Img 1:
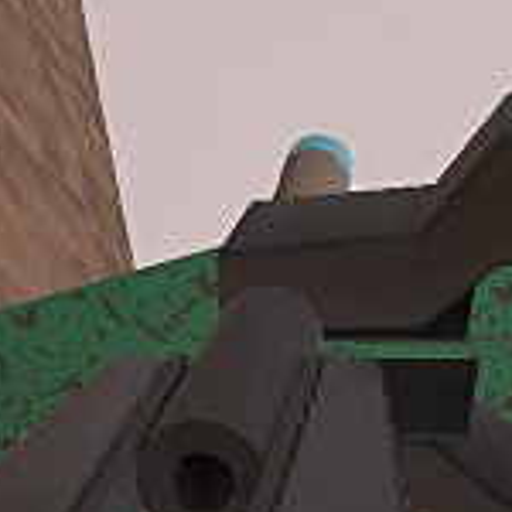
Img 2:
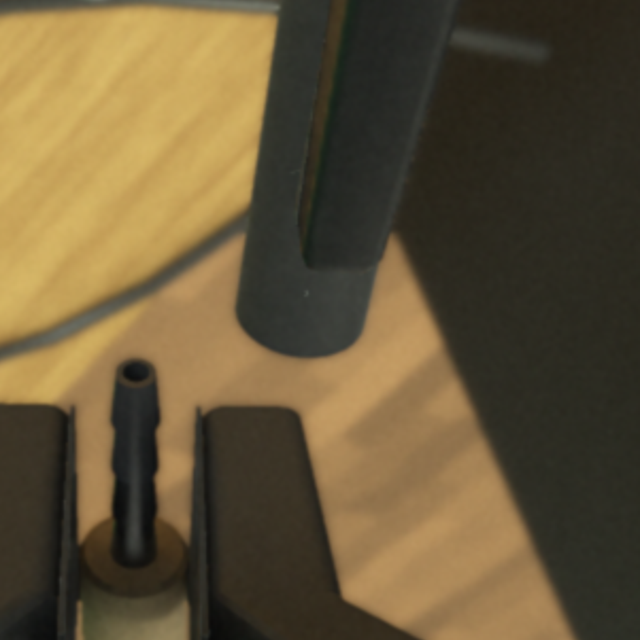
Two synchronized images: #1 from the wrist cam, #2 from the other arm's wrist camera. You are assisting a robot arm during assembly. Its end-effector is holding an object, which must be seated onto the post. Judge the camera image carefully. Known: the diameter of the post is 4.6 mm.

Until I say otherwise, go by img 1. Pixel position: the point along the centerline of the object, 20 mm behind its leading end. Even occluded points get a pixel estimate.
(238,404)

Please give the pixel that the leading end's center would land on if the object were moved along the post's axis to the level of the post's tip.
(281,298)

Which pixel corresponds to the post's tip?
(247,413)

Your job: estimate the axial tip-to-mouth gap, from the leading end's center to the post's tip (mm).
10.8 mm

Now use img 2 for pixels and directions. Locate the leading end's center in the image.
(299,316)

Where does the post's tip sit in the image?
(135,372)

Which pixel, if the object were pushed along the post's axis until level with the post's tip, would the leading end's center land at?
(288,411)

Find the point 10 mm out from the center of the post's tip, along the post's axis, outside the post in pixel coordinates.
(136,284)

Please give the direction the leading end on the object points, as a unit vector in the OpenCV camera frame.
[-0.07, 0.69, 0.72]

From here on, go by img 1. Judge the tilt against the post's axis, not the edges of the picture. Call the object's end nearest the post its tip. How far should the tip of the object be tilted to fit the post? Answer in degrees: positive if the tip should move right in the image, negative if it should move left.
-3°

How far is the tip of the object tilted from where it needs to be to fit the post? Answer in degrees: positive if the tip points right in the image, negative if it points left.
+3°

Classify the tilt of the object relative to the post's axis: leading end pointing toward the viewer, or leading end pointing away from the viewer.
Away

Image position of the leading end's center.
(270,335)

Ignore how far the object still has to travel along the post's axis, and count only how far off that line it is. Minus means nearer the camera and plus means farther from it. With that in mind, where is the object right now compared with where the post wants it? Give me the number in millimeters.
-13.3 mm

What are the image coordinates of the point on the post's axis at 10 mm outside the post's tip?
(236,452)
